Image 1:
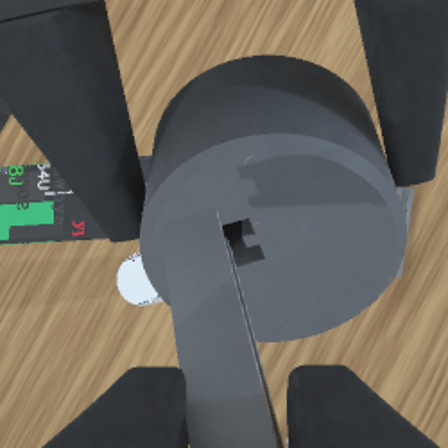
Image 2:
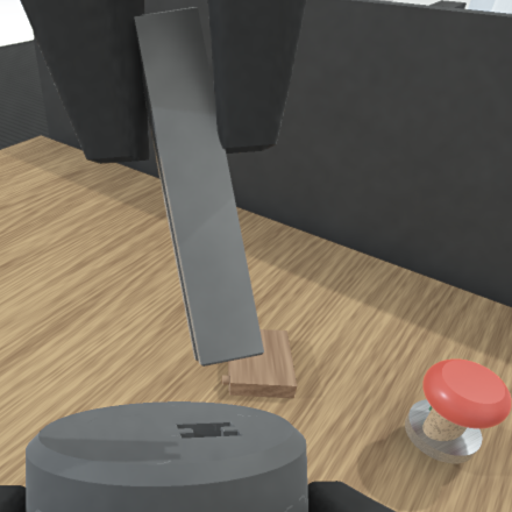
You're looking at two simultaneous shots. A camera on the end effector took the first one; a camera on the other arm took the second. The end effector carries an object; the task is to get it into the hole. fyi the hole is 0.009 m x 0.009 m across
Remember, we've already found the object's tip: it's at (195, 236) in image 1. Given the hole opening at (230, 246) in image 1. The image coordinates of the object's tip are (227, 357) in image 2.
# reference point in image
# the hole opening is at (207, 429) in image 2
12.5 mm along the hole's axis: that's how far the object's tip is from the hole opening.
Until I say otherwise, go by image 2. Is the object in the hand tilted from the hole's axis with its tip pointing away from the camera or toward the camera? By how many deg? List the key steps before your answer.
If it were straight, the object would be seen about 84° from end-on
It's seen about 83° from end-on
Its tail end leans 84 - 83 = 1° toward the camera, so its tip points away from the camera
Answer: Away, 1°

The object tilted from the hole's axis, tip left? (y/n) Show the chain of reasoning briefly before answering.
Tip at (227, 357)
30 mm back along its center line: (184, 131)
If it were straight, that would be at (221, 128)
The difference has a component of 38.0 px left
At about 7.68 px/mm, that's 38.0 / 7.68 = 4.9 mm
Its tail end leans asin(4.9 / 30) = 9° that way, so its tip points right
Answer: No

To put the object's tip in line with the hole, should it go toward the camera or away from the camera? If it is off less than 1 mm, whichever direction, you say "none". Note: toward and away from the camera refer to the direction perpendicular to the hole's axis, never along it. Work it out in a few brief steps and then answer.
Image 2: tip at (227, 357), hole at (207, 429)
Image 1: tip at (195, 236), hole at (230, 246)
Let g be the gap along the axis, d the offset away from image 2's camera, and s the offset to the right in image 2
s ≈ 3.1 mm
In image 2 it looks 8.9 mm out along the axis: 0.97 g + 0.24 d = 8.9
In image 1 it looks -1.5 mm out along the axis: 0.66 g + 0.75 d + 0.1 s = -1.5
Solving: g = 12.5 mm, d = -13.4 mm
Answer: Away

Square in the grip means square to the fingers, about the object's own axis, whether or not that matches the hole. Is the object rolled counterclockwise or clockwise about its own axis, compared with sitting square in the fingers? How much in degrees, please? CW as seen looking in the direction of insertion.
Counterclockwise, 16°
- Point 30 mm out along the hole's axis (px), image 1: (232, 405)
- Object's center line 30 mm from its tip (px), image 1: (232, 415)
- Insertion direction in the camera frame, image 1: [-0.03, -0.48, 0.88]
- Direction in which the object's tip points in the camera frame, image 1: [-0.19, -0.43, 0.88]
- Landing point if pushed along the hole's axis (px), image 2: (229, 454)
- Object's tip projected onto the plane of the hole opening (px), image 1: (198, 182)

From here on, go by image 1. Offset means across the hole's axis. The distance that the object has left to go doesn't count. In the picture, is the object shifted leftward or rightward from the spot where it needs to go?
It's shifted leftward.

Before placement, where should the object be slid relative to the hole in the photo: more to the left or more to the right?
It should be slid more to the right.
